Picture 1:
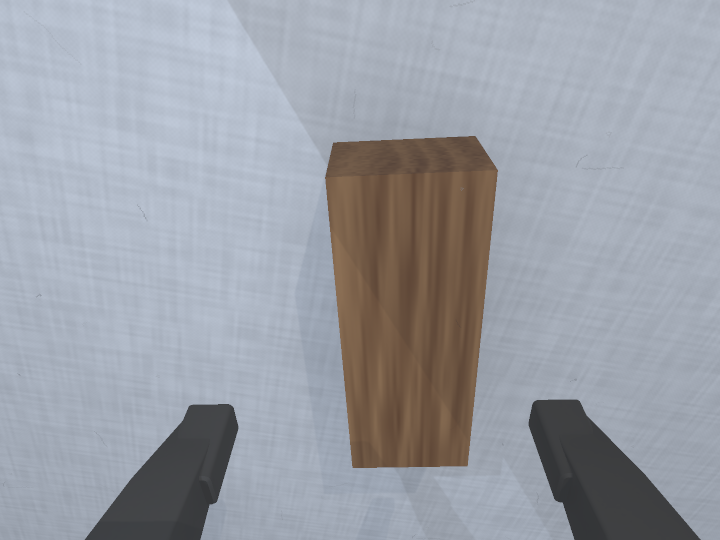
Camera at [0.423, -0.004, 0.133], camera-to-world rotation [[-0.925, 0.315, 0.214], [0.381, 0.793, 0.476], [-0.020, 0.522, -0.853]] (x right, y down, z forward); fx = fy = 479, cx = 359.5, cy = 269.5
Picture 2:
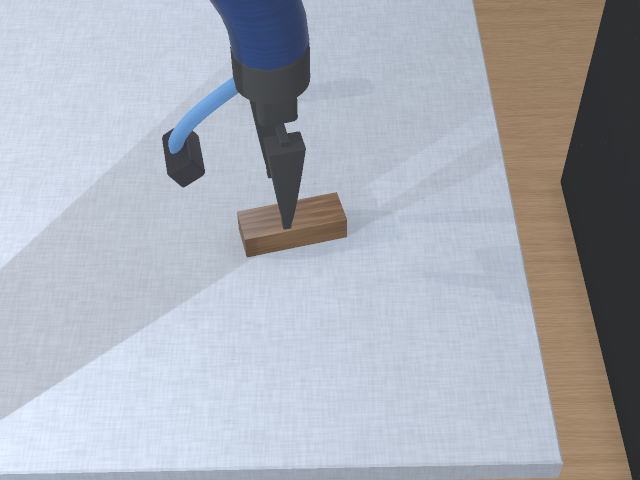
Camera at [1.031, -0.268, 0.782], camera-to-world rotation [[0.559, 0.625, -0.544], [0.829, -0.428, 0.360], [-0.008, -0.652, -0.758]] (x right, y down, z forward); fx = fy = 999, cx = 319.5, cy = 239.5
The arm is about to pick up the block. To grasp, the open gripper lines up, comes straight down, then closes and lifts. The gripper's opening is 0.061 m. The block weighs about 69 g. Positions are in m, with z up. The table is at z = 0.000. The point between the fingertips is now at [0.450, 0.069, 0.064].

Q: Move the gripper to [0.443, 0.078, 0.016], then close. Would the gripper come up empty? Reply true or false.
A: false

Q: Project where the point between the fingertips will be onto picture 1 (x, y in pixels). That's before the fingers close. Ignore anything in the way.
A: [411, 303]

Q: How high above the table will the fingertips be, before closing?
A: 0.016 m
